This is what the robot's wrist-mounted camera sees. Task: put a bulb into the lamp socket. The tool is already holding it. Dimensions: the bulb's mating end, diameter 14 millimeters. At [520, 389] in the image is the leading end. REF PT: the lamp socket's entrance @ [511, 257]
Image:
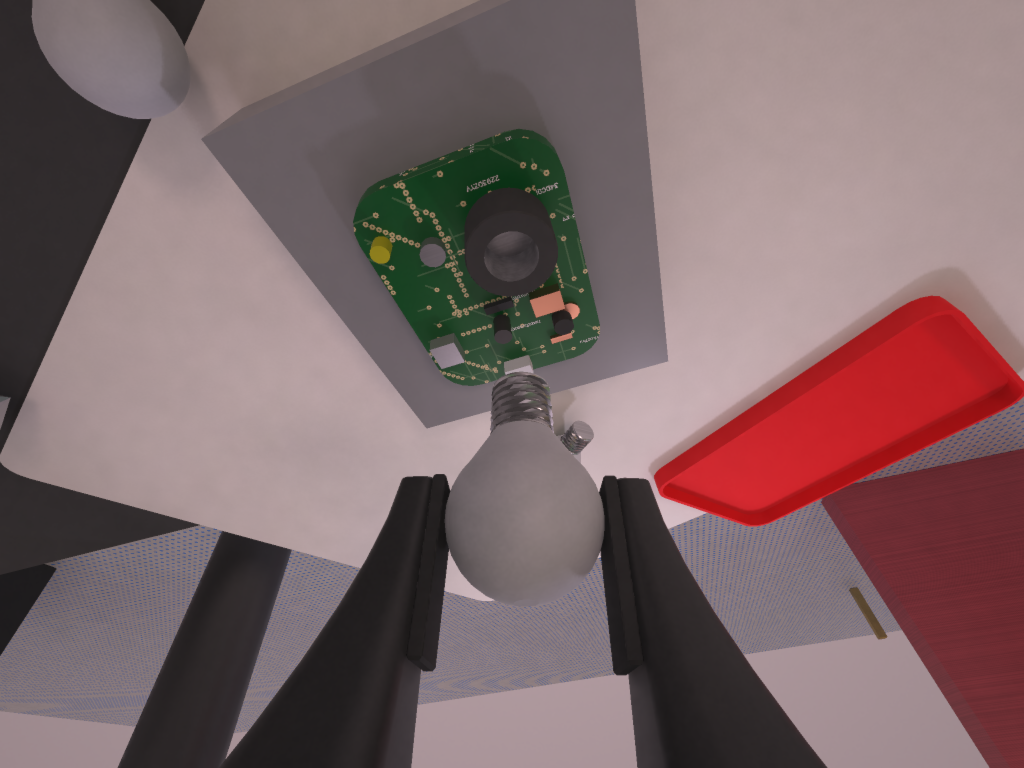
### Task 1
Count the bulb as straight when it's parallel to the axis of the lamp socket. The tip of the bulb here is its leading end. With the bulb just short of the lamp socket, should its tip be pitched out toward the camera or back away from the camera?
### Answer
Back away from the camera

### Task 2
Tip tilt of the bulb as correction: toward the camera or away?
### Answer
As correction, the tip should be tilted 3° away from the camera.

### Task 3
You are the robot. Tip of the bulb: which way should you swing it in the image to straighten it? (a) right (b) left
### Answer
b

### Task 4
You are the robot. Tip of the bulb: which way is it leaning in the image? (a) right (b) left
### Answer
a

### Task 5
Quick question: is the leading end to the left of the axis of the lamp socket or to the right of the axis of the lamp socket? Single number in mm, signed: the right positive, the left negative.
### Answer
-2

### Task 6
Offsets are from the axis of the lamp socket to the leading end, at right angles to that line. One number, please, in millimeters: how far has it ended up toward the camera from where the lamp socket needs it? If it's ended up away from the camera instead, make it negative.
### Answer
-13 mm

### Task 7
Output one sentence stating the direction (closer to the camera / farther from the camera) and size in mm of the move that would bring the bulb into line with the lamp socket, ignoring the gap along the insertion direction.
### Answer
Move it 13 mm closer to the camera.

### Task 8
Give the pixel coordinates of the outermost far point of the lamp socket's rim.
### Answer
[514, 281]

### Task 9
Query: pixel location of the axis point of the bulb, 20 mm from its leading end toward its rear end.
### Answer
[522, 464]

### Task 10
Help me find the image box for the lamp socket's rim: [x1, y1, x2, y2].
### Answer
[484, 231, 538, 281]

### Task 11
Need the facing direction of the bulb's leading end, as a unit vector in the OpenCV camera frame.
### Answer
[-0.01, -0.76, 0.65]

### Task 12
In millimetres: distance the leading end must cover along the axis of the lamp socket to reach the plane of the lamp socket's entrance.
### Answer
38 mm

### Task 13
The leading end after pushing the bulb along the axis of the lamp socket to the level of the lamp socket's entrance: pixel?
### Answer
[509, 298]
